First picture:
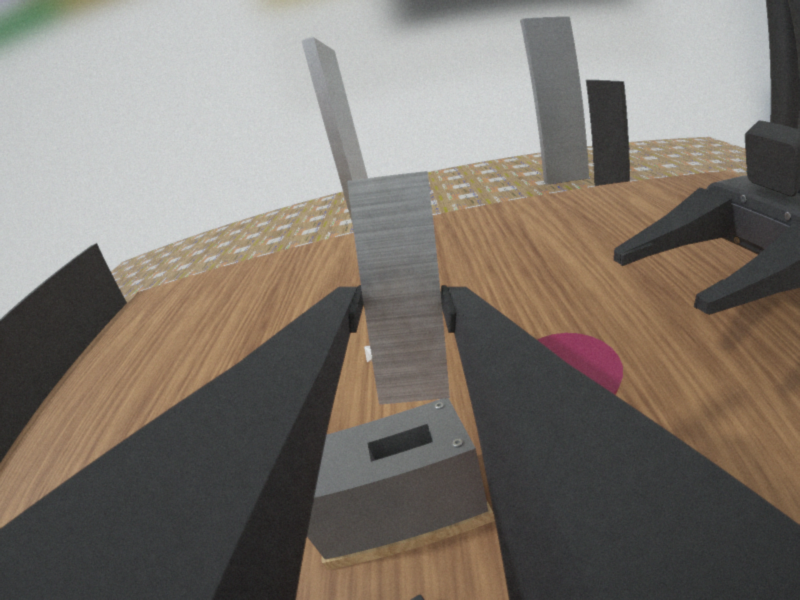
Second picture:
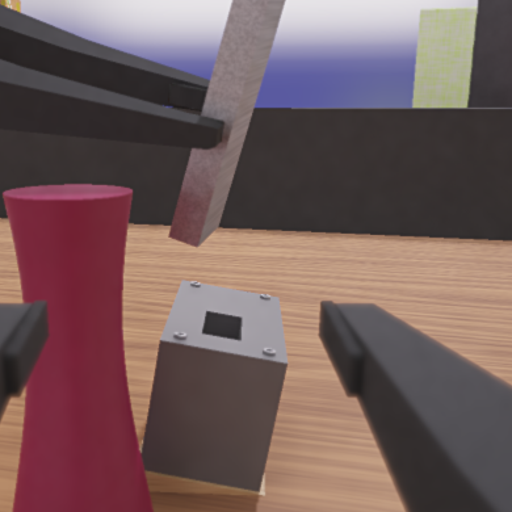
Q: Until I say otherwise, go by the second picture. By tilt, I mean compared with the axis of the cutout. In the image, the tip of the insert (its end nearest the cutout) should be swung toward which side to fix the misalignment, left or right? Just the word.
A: right
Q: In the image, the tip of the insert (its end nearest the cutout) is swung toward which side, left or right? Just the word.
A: left
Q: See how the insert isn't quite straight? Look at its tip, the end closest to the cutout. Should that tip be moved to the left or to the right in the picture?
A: Right
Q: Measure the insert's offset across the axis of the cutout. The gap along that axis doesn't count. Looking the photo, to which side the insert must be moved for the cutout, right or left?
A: Right
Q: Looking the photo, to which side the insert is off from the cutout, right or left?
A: Left
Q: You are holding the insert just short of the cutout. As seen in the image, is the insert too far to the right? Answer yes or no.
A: No
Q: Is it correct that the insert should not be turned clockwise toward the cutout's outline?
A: Yes
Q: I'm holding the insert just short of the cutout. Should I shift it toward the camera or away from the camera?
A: I should shift it away from the camera.
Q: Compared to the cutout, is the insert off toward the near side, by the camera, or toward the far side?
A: Toward the near side, 10 mm.
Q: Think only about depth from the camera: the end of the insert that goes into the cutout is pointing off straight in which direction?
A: Away from the camera
